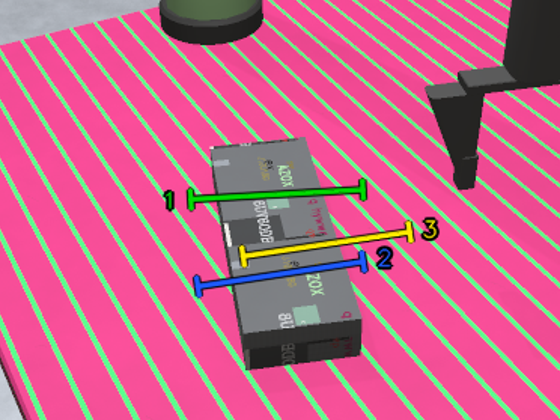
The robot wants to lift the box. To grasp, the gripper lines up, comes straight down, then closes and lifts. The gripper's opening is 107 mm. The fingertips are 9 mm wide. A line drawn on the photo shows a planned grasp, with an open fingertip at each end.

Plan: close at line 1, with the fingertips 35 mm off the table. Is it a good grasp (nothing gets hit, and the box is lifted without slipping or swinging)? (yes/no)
no
